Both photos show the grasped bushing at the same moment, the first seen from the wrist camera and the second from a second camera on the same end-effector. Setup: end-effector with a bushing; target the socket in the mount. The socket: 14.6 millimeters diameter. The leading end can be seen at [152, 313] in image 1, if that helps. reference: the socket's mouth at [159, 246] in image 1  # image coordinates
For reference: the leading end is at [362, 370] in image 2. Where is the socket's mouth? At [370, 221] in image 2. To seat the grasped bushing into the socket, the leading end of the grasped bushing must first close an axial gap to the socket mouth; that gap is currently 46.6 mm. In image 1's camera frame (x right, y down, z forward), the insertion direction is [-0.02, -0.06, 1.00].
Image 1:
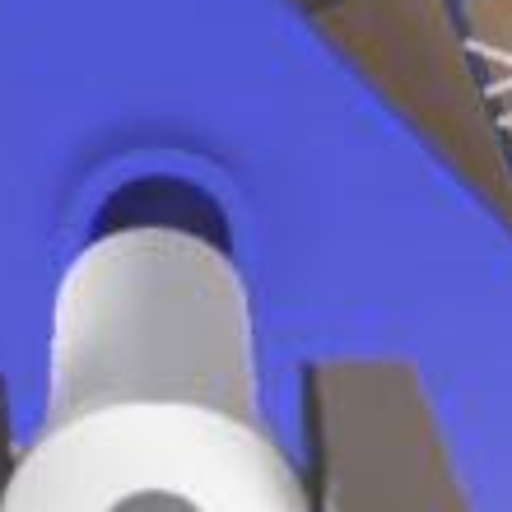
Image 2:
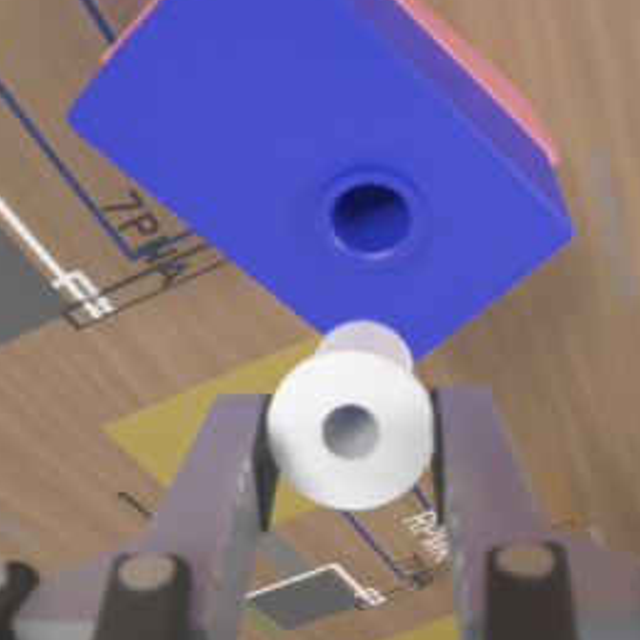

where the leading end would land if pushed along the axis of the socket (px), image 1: [165, 253]
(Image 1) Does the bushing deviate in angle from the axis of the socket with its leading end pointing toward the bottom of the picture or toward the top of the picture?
up
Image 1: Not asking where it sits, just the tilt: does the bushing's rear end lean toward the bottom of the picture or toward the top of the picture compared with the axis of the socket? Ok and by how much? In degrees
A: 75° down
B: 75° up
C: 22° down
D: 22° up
C
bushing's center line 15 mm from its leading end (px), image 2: [356, 400]
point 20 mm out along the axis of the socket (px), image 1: [154, 267]
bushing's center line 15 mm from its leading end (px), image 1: [153, 420]
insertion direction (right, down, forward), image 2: [-0.01, -0.54, 0.84]
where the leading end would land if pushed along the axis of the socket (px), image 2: [367, 218]
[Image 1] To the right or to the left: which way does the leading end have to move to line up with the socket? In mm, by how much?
0.5 mm left
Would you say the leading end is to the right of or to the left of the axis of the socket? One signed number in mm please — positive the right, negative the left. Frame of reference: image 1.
0.5
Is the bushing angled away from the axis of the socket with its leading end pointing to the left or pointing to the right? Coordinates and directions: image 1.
left
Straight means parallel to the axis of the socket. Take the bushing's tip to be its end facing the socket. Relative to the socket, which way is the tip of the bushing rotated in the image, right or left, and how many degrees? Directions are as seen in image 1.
Left, 2 degrees
